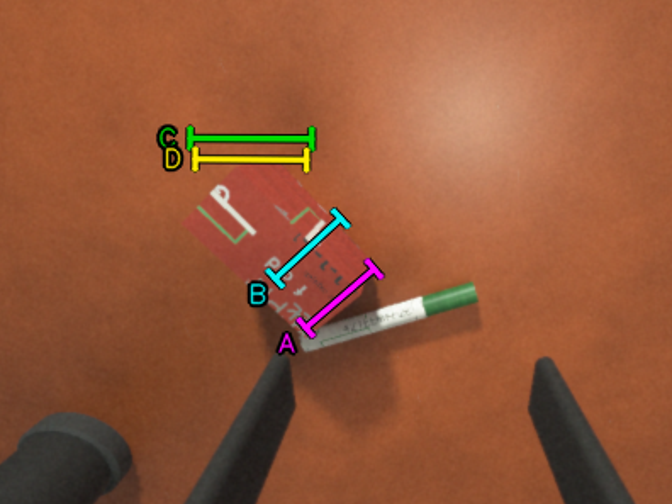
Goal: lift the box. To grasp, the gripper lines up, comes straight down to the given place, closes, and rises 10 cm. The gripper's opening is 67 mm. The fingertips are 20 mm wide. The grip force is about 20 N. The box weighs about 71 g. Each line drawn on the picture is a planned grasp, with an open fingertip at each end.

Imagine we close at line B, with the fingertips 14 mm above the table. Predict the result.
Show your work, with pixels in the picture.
Open fingertips: [275, 278] and [340, 218]
Way in: clear.
The fingers overlap it by 48 mm from their tips.
Width at the pads: 47 mm
Once gripped, the pads press on it head-on.
Weight: about 71 g
Center of mass: [289, 244], 10 mm horizontally from the middle of where it's gripped
The pads can hold that.
Answer: It's held firmly, and lifts cleanly.
